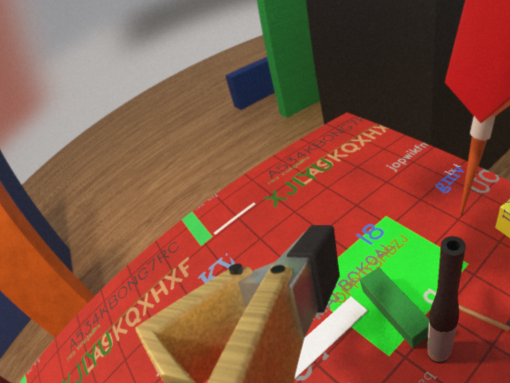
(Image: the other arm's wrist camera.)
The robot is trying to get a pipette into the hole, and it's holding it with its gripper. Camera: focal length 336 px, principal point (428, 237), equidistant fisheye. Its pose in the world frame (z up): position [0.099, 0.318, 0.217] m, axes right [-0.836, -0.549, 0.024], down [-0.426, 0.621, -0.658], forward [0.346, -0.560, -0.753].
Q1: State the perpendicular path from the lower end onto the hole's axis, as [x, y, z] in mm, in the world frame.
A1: [2.6, -1.8, 0.0]
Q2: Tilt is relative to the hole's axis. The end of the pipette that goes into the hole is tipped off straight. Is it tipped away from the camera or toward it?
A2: toward
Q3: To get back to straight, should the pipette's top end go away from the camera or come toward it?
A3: Toward
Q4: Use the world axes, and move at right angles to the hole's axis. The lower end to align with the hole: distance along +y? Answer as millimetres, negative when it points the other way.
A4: -2
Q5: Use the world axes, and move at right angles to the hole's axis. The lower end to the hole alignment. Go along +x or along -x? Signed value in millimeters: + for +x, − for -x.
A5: 3
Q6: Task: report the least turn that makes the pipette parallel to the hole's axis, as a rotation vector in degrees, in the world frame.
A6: [-8, 2, 0]
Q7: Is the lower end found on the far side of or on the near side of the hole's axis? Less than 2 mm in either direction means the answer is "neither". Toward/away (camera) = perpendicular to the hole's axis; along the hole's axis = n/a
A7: Near side
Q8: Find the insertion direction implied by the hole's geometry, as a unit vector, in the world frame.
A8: [0.00, 0.00, -1.00]
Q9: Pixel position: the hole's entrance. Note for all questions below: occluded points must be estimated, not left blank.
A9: (453, 245)
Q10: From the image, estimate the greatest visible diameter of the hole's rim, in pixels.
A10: 14 px
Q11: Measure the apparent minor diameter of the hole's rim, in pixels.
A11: 10 px
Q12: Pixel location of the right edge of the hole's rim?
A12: (460, 246)
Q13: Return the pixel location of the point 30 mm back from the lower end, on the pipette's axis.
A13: (476, 151)
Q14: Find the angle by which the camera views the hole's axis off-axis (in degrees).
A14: 40°
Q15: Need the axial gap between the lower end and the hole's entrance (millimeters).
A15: 23 mm
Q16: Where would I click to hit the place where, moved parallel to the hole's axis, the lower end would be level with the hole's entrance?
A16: (456, 250)
